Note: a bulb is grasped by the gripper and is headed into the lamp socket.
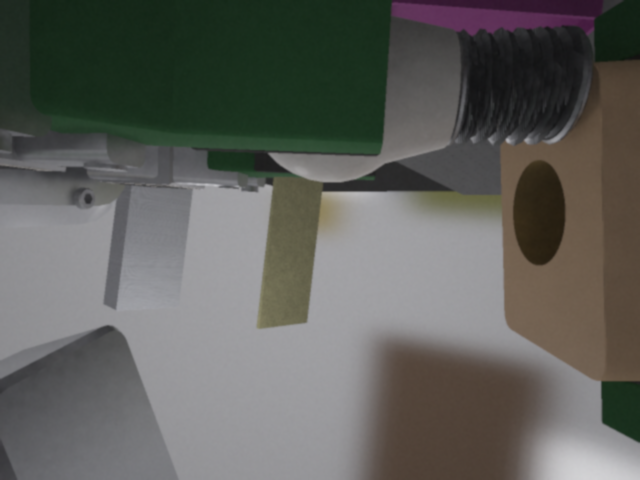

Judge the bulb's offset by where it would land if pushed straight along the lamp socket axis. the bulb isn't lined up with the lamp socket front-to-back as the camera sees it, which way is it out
forward, toward the camera

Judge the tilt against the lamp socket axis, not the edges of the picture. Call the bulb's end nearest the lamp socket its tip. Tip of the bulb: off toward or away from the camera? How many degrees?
Toward, 2°

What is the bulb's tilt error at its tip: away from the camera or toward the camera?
The tip is off by 2° toward the camera.

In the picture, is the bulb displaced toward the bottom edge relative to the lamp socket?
No
